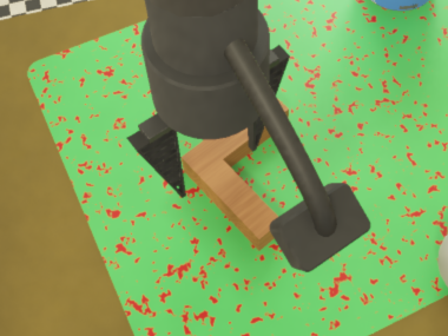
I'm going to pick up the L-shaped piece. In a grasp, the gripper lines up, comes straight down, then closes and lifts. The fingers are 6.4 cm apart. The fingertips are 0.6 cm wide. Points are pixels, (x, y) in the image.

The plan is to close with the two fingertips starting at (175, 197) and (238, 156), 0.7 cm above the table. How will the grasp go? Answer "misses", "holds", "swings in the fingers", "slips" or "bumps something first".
bumps something first
